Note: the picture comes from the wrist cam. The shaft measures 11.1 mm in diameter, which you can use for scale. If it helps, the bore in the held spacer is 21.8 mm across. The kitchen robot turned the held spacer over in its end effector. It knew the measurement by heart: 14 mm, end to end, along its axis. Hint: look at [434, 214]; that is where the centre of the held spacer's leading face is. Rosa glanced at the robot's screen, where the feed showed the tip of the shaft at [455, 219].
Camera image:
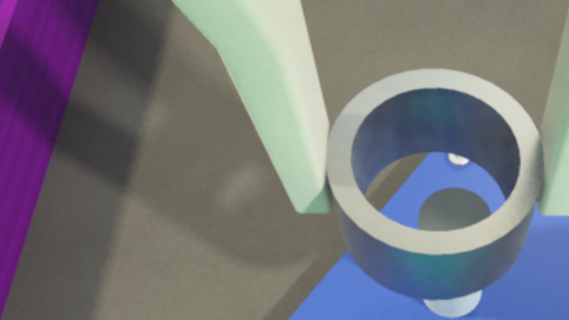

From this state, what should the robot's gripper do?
It's lined up and straight, so slide it straight on.
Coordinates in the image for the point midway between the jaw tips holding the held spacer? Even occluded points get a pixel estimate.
[435, 180]
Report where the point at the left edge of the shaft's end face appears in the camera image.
[418, 218]
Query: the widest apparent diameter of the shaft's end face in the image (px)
74 px
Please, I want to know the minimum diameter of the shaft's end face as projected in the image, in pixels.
64 px
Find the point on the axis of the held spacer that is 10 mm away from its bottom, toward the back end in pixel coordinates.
[435, 176]
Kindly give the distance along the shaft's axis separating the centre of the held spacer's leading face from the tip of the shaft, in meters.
0.0012 m
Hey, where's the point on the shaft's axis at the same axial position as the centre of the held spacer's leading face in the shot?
[455, 215]
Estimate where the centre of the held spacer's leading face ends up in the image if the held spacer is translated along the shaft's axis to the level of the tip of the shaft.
[434, 218]
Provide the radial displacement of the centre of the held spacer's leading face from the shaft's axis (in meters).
0.0030 m
